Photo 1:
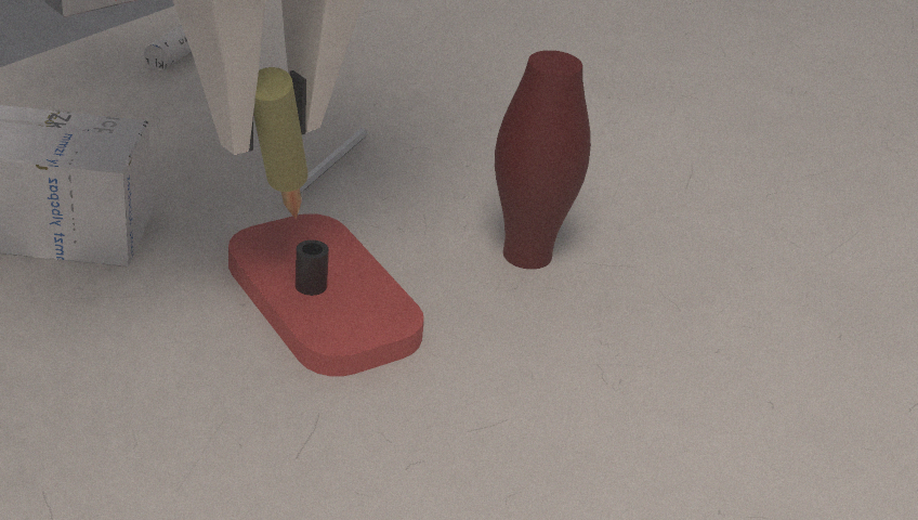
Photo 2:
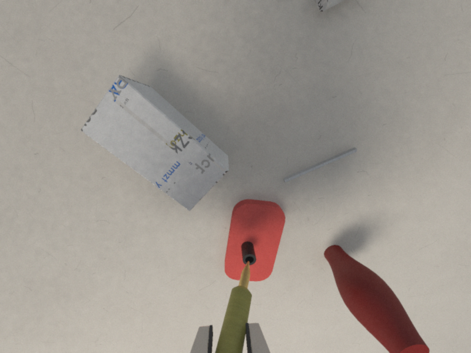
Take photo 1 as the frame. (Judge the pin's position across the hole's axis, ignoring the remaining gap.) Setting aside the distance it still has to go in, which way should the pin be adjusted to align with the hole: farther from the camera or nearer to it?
Nearer
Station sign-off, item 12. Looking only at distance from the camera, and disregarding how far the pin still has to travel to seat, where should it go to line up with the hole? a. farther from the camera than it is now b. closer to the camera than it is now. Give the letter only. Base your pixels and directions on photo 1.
b
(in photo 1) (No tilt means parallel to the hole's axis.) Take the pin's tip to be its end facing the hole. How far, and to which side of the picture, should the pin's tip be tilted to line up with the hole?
7° to the left
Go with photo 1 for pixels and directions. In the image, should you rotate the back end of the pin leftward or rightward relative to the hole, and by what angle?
Rightward, 7°
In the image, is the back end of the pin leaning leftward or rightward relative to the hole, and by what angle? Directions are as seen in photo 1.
Leftward, 7°
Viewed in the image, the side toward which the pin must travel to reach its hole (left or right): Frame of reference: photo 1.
Right
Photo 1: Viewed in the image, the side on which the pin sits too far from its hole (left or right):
Left
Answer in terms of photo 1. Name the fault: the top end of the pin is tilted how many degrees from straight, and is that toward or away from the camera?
20 degrees toward the camera
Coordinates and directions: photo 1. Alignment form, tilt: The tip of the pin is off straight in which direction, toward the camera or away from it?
The tip is off straight by 20° away from the camera.
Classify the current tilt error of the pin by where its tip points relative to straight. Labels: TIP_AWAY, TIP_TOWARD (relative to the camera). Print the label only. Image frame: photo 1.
TIP_AWAY
